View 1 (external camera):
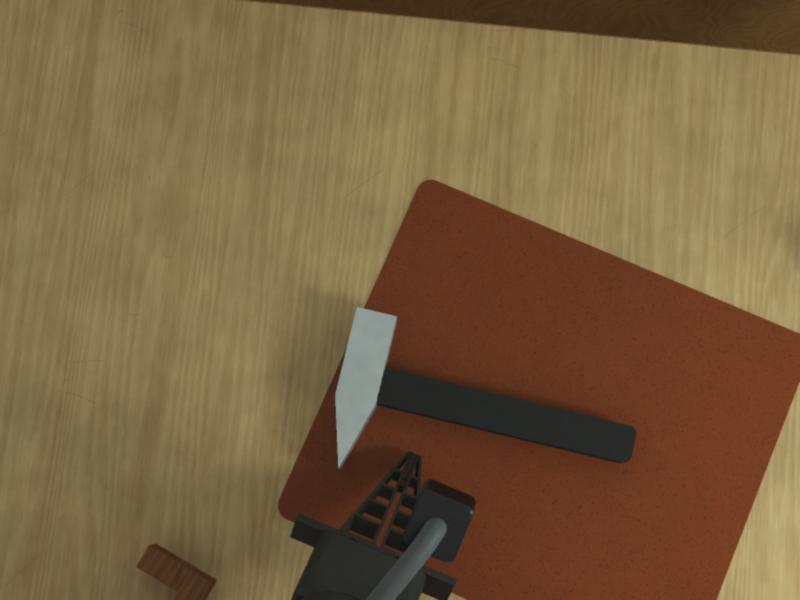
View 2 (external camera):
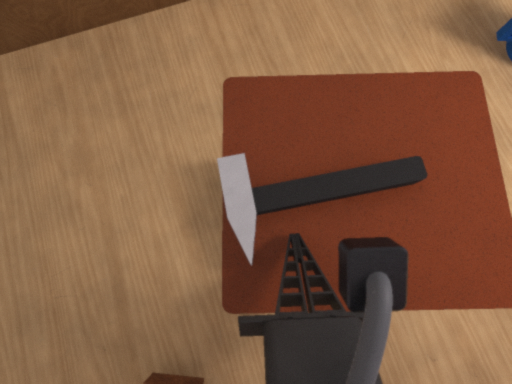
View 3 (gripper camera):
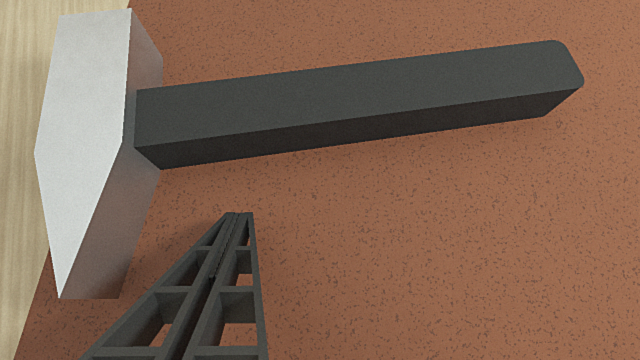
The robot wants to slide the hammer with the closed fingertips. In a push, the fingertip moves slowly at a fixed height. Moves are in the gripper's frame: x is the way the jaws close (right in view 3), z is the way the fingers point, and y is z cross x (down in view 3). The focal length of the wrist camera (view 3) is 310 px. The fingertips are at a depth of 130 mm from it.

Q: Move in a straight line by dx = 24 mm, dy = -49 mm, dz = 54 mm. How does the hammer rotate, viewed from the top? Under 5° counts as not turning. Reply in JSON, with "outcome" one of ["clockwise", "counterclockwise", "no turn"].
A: {"outcome": "counterclockwise"}

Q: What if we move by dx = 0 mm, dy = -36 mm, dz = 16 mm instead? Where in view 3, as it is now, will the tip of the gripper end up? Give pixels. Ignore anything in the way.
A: [239, 126]
